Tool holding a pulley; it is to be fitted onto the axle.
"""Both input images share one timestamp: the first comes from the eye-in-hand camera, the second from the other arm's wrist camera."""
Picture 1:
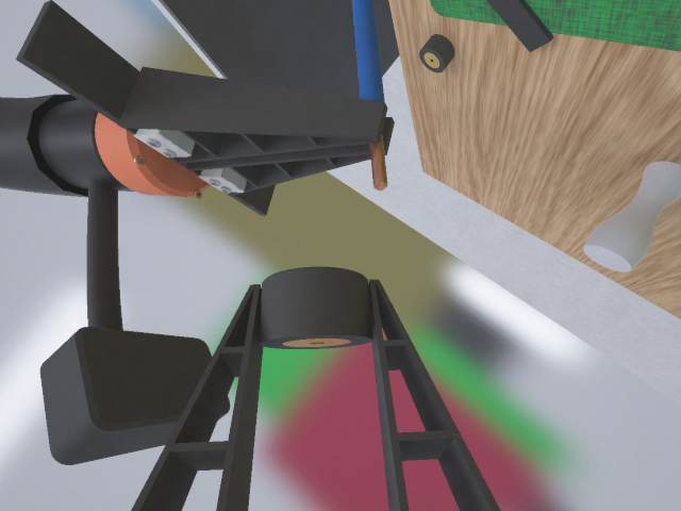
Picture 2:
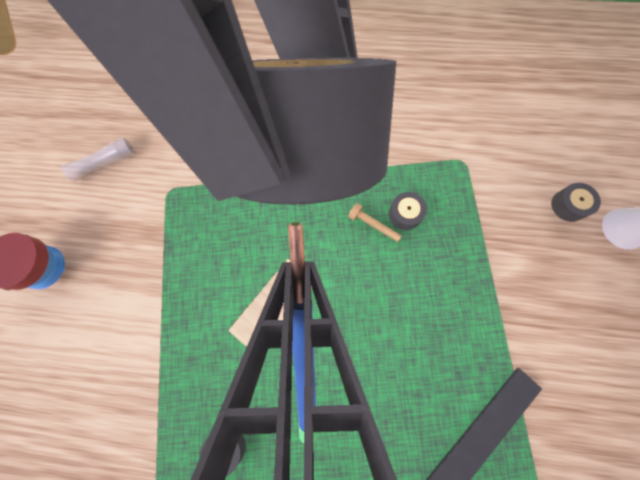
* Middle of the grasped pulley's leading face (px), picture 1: (315, 282)
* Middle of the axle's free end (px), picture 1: (380, 188)
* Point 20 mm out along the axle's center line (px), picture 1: (386, 242)
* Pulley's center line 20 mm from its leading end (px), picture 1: (316, 340)
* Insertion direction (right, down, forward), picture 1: [-0.04, -0.94, 0.35]
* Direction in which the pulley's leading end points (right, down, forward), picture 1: [-0.04, -0.94, 0.35]
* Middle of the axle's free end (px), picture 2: (295, 223)
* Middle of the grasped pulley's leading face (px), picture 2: (300, 170)
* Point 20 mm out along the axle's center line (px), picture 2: (291, 165)
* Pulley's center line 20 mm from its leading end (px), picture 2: (295, 67)
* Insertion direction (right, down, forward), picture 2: [0.02, 0.86, 0.51]
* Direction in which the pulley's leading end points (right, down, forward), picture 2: [0.02, 0.86, 0.51]
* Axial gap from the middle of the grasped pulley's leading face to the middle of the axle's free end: 27.9 mm
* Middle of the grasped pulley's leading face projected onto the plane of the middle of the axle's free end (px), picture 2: (305, 274)
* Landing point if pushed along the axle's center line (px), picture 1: (314, 211)
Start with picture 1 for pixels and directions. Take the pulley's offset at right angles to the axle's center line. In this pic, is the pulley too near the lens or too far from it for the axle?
Too far
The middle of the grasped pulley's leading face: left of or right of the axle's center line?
Left
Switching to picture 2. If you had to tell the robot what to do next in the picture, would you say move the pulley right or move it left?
I'd say move it left.
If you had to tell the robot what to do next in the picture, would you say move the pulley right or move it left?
I'd say move it left.
